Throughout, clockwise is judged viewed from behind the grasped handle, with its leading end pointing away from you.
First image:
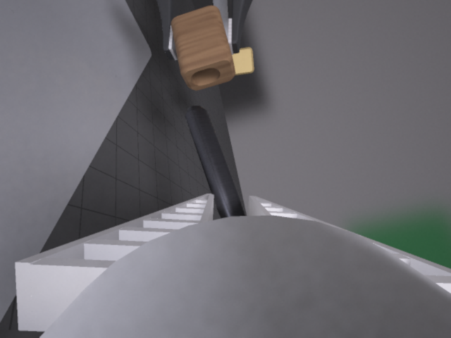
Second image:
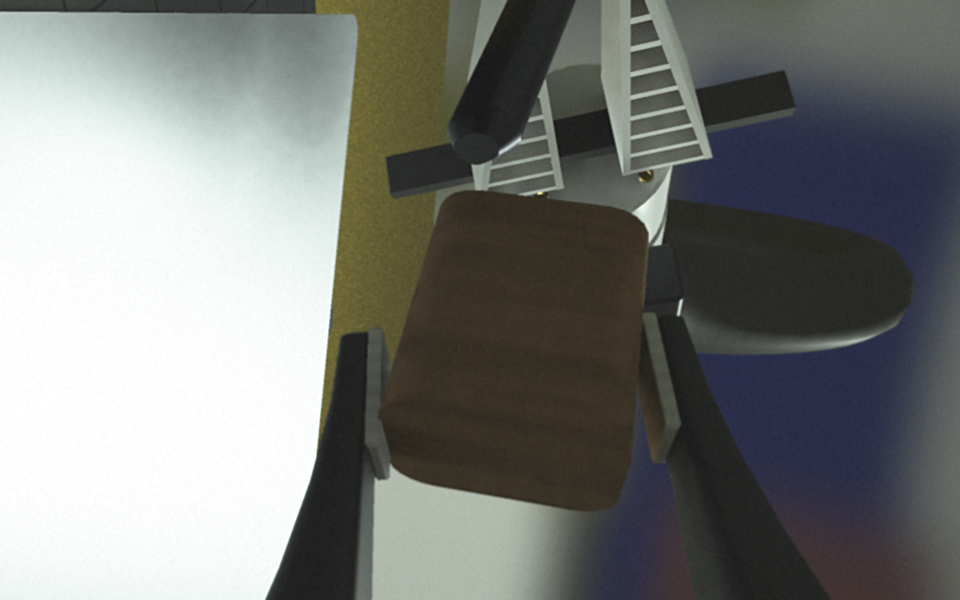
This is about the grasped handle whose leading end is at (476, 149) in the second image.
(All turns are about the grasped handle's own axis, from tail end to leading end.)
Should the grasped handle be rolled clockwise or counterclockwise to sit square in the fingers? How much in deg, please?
counterclockwise, 29.2°
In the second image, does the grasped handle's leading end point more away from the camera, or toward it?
toward
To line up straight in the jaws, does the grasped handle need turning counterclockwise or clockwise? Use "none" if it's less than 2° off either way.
counterclockwise
